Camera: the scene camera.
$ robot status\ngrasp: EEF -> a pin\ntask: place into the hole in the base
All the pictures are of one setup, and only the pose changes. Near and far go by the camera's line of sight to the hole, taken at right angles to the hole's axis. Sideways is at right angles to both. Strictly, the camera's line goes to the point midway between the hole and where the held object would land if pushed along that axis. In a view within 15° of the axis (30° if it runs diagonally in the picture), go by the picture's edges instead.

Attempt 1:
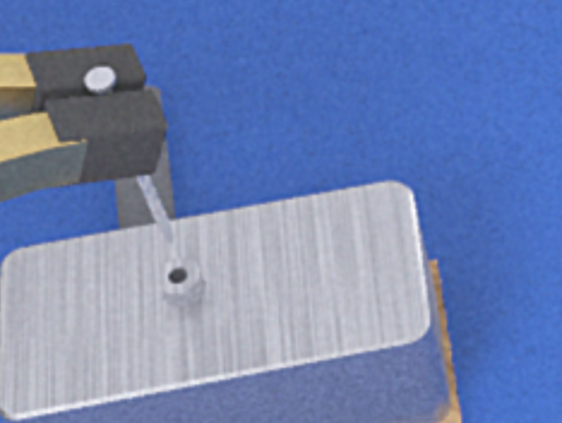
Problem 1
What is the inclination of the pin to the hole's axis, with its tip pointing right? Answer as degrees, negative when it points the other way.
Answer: 0
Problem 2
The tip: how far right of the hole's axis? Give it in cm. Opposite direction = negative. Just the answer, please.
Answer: 0.16
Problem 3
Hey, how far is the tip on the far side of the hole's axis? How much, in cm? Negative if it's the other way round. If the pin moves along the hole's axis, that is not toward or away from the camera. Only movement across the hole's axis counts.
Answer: 0.00
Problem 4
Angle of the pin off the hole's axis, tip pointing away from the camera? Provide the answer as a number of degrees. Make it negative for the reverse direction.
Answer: 2
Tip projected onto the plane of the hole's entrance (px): x=185, y=272
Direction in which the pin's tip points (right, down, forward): [-0.01, 0.60, 0.80]
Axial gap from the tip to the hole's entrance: 1.09 cm

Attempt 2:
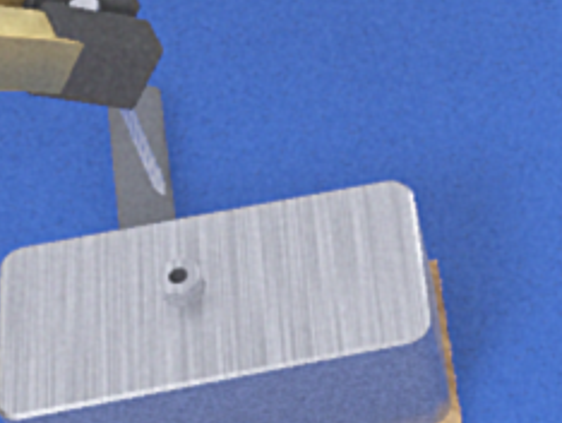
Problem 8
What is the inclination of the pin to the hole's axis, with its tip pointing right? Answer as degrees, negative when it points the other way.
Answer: 0
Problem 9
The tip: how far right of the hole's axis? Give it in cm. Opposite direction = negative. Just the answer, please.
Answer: 0.38
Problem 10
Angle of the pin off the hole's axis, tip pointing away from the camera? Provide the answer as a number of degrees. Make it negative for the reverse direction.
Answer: 0
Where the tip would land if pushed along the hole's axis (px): x=195, y=269
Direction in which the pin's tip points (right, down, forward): [0.01, 0.63, 0.78]
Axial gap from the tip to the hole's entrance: 2.77 cm

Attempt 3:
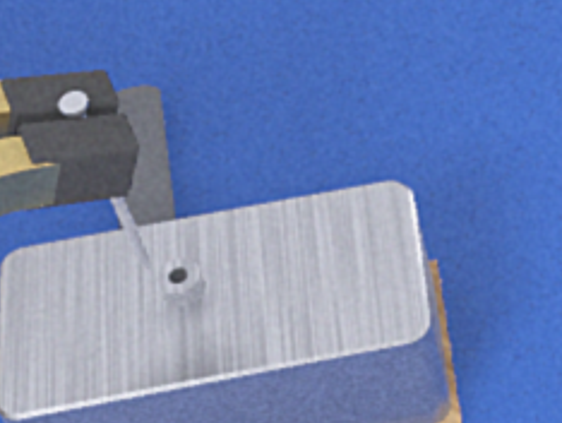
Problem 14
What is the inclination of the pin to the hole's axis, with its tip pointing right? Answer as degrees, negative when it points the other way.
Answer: 0
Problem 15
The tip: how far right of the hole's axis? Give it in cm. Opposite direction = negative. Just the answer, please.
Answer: -0.48
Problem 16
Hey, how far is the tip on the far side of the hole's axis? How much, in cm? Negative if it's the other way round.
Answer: 0.35
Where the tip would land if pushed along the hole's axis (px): x=150, y=273
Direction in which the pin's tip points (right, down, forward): [0.00, 0.63, 0.78]
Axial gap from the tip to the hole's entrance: 0.17 cm

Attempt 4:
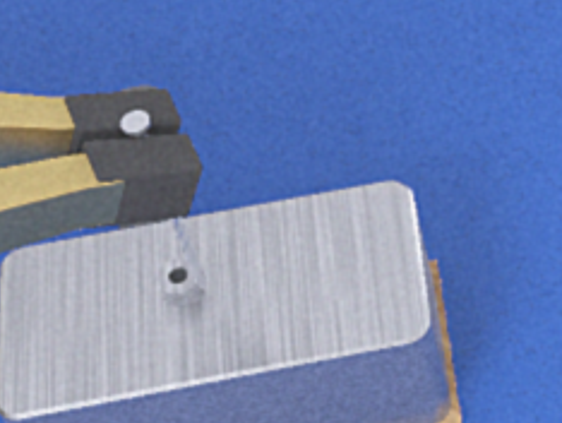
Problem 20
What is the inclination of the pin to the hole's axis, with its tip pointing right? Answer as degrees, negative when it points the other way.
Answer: 0
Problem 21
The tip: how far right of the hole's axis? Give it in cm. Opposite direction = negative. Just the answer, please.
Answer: 0.39
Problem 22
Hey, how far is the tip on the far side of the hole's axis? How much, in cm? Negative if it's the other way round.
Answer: -0.67
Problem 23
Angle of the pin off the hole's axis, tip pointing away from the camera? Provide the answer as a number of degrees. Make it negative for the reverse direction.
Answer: -1
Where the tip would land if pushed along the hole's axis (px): x=206, y=291
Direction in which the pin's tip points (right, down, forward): [0.01, 0.64, 0.77]
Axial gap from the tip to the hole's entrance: 0.05 cm

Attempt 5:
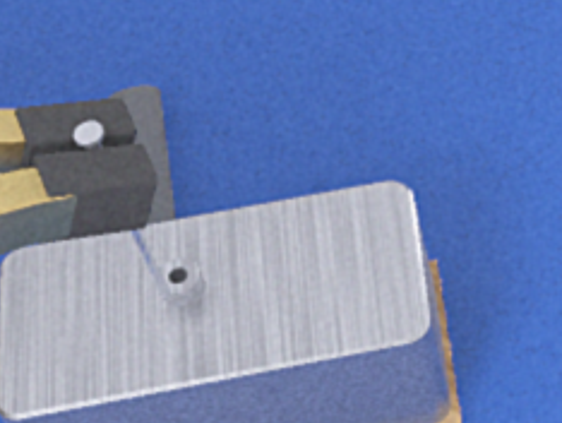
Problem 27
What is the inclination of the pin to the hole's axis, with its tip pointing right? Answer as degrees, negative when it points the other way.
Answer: 0
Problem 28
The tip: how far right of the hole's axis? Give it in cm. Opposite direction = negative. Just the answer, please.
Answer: -0.37
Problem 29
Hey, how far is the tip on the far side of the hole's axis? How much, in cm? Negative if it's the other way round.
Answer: -0.92
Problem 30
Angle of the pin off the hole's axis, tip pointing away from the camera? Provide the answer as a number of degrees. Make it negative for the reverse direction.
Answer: 0
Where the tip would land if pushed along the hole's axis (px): x=175, y=315
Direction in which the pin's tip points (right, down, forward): [0.02, 0.63, 0.78]
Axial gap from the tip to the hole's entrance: 0.60 cm

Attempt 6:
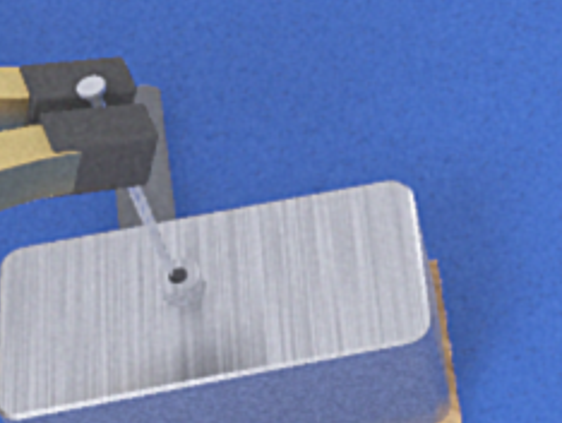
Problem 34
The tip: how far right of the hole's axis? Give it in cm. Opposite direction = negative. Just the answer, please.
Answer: -0.11
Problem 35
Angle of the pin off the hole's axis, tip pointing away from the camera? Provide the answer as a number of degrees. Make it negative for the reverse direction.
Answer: -7
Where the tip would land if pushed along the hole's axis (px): x=172, y=277
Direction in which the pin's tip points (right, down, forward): [0.06, 0.71, 0.71]
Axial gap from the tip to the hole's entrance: 0.09 cm

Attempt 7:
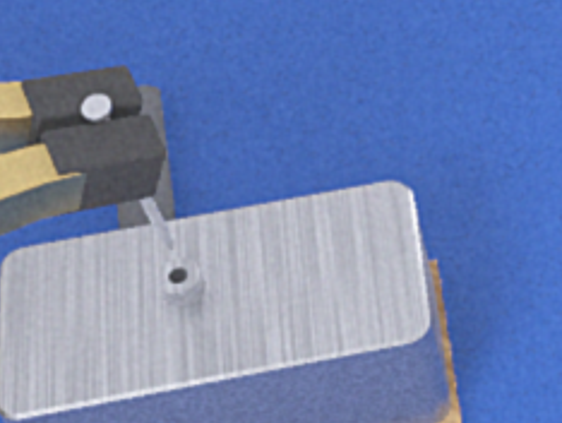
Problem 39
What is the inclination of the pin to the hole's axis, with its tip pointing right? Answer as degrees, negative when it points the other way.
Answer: 2
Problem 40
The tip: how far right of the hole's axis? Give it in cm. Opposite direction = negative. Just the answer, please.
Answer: 0.11
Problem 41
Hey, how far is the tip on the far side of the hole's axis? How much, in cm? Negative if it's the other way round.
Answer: 0.02
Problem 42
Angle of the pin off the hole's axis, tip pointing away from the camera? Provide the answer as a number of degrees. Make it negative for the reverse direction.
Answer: 6
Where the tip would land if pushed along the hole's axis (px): x=182, y=272
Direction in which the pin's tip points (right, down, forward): [-0.01, 0.54, 0.84]
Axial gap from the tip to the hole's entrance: 0.88 cm

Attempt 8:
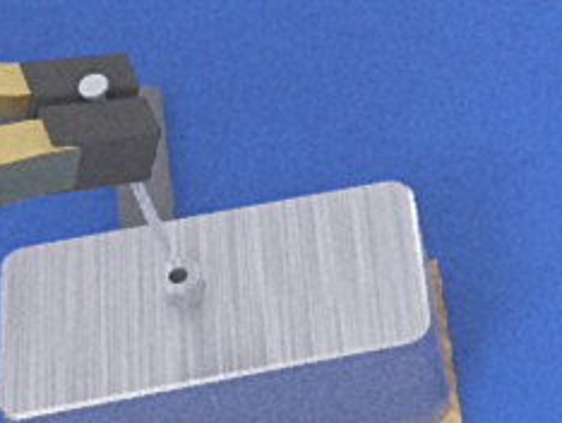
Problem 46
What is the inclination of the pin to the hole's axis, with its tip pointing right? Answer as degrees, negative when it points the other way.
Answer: 0
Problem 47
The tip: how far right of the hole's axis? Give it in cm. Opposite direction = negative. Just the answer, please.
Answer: 0.00
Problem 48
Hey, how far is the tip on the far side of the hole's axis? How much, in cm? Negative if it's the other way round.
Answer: 0.00
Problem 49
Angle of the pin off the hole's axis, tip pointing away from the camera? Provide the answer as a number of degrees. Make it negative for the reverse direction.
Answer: 0
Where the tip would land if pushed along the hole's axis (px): x=178, y=275
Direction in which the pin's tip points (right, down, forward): [0.01, 0.63, 0.78]
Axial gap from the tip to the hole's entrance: 0.76 cm
